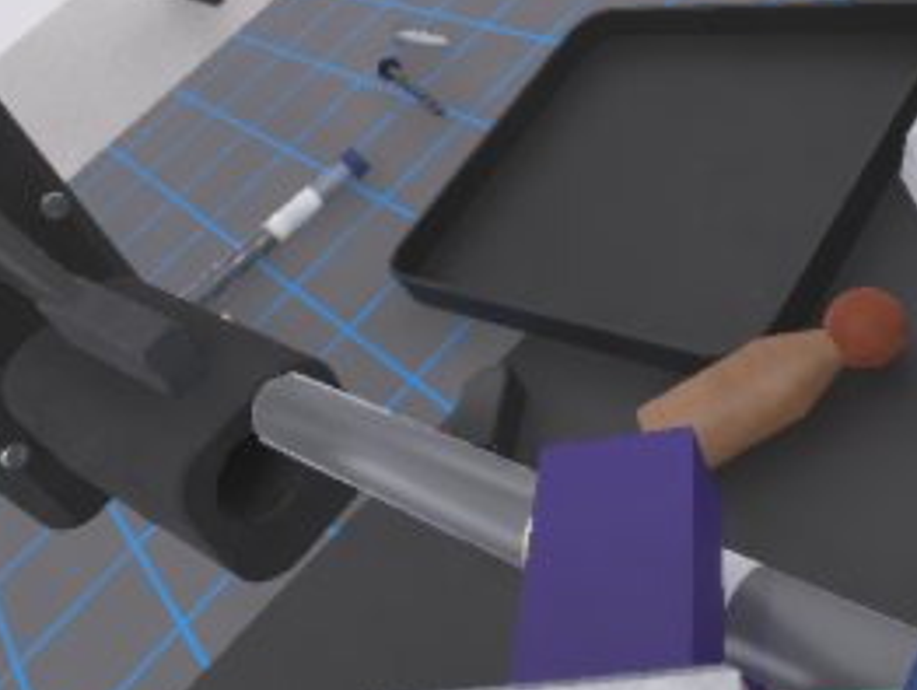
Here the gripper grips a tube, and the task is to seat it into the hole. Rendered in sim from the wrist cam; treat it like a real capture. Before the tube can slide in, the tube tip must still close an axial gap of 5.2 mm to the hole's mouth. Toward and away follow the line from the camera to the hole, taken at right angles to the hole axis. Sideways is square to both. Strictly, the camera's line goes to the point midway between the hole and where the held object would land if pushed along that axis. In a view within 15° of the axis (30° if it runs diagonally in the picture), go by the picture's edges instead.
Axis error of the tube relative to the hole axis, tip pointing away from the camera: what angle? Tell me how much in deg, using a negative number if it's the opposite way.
4

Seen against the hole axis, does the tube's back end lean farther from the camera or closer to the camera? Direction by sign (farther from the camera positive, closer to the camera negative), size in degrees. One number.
-4

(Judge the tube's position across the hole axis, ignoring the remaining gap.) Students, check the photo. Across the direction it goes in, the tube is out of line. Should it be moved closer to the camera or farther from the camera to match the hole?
Farther

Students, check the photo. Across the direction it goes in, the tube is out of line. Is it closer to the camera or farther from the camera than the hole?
Closer

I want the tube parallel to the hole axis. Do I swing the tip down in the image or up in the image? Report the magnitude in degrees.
up, 1°

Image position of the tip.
(281, 407)

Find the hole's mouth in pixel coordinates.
(263, 475)

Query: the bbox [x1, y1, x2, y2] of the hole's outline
[219, 428, 303, 521]

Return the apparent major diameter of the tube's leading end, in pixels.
69 px

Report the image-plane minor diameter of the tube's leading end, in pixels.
53 px

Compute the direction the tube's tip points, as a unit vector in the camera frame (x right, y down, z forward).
[-0.81, -0.23, 0.55]

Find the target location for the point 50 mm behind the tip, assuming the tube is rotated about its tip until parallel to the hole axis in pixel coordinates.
(561, 546)

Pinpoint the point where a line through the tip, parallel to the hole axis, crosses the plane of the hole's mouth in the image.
(258, 396)
